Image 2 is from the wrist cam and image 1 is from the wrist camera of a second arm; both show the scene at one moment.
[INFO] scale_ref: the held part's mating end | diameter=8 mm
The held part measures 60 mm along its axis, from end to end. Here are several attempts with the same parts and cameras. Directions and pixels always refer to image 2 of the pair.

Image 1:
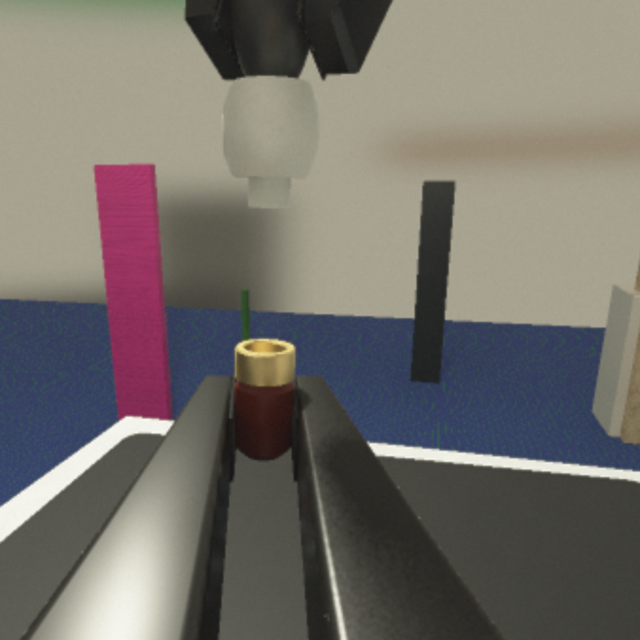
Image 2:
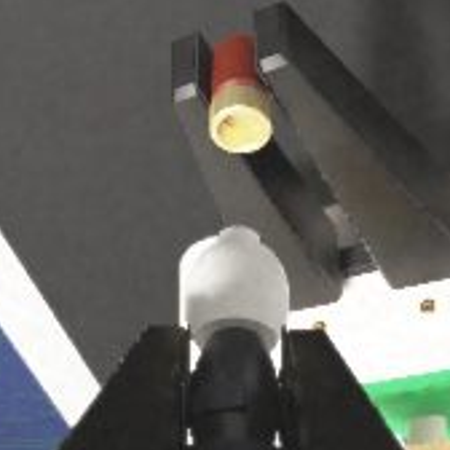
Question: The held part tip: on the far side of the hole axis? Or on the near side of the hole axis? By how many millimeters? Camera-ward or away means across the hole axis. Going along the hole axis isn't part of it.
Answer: 0 mm
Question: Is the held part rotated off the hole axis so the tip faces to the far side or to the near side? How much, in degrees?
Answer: 0°
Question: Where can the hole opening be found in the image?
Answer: (240, 131)
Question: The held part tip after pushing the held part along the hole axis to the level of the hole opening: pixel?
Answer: (240, 131)
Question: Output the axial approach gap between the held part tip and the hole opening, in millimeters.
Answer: 28

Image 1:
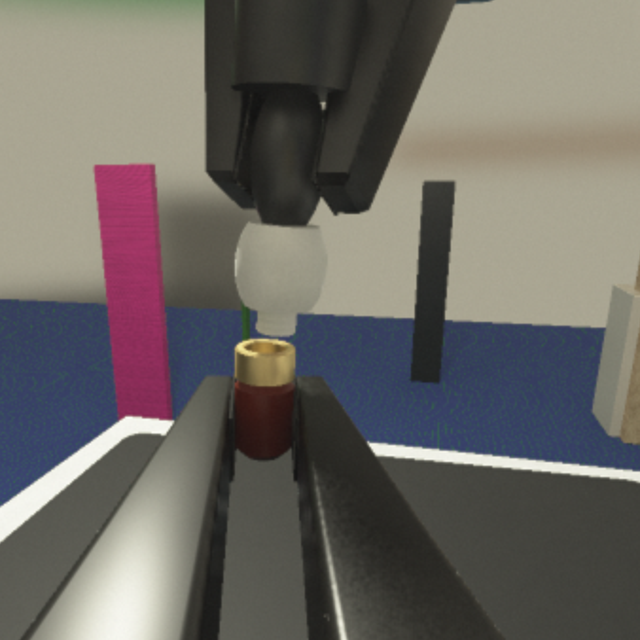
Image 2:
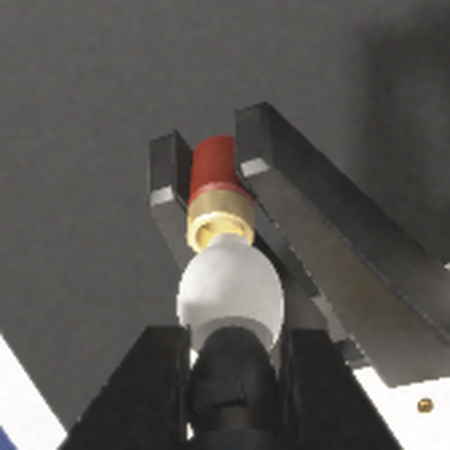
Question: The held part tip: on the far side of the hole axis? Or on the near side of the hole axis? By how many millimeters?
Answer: 1 mm to the near side
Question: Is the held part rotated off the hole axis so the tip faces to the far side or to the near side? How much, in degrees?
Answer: 0°
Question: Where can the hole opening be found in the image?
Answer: (220, 238)
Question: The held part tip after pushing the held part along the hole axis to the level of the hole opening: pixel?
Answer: (229, 234)
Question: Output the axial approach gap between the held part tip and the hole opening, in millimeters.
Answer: 3
